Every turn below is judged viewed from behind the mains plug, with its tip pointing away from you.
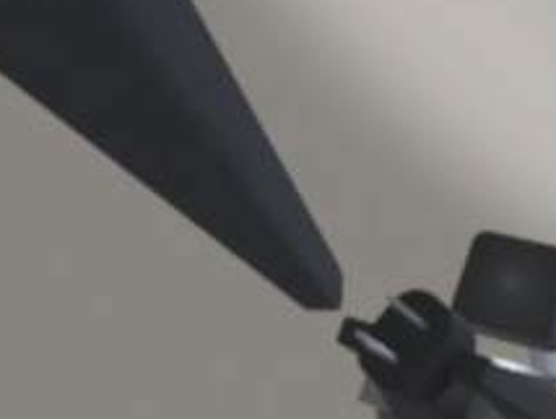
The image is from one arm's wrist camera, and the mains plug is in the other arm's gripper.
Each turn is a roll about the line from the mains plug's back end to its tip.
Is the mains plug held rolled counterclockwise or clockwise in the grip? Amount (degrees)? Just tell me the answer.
counterclockwise, 23°
